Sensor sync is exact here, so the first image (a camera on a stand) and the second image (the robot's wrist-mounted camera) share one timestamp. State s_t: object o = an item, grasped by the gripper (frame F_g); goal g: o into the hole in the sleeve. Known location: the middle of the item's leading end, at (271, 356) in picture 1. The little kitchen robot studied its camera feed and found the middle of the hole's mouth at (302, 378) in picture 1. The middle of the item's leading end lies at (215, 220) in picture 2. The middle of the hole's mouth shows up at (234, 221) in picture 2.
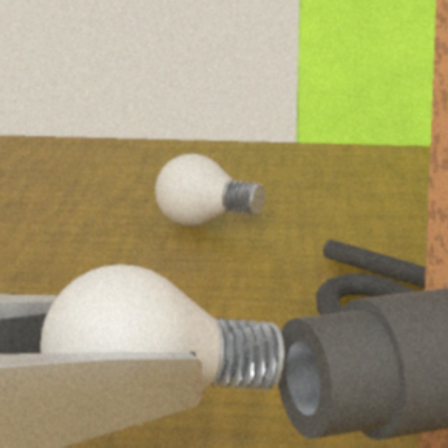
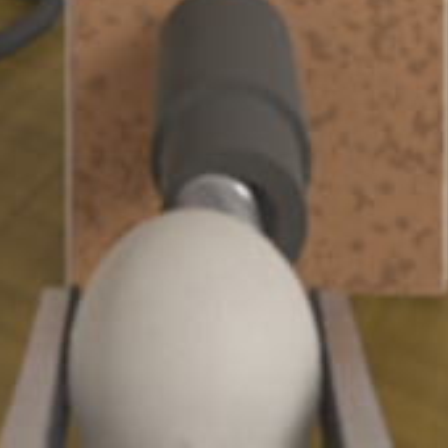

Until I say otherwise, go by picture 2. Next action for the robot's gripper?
Swing the item's back end 5.7° to the right and 9.5° further from the camera, pivoting on its leading end. Shift the item 2 mm to the right and 4 mm further from the camera. Then slide it straight in.

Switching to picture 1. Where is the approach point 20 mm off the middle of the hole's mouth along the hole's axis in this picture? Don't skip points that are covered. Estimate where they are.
(198, 393)

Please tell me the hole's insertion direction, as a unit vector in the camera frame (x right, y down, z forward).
[0.93, -0.05, 0.37]

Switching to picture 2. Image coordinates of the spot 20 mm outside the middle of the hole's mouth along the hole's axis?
(240, 342)

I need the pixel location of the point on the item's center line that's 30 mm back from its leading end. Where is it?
(191, 376)

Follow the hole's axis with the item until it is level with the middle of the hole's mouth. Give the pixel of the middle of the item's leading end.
(215, 195)

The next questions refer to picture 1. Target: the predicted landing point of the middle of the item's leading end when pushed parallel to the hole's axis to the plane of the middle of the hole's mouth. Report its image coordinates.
(296, 353)
